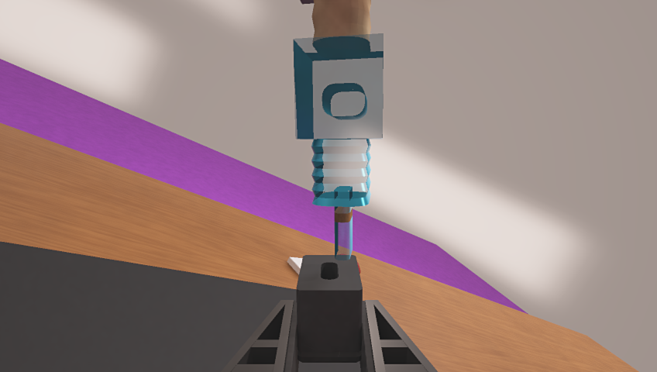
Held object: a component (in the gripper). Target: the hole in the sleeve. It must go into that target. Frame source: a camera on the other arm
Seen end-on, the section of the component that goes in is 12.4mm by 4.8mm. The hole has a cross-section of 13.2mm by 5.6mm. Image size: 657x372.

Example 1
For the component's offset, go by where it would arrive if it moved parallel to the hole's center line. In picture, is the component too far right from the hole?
Yes

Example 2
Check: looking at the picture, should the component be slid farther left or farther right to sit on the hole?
Farther left

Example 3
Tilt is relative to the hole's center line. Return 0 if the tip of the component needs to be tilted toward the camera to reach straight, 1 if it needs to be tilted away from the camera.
1

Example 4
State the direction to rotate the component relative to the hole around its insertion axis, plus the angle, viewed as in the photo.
counterclockwise, 9°

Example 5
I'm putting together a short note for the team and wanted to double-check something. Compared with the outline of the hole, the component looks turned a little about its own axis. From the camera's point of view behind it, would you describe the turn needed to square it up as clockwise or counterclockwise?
Counterclockwise

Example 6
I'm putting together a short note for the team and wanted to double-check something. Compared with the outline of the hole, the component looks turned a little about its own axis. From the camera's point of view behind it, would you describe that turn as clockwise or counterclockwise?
Clockwise
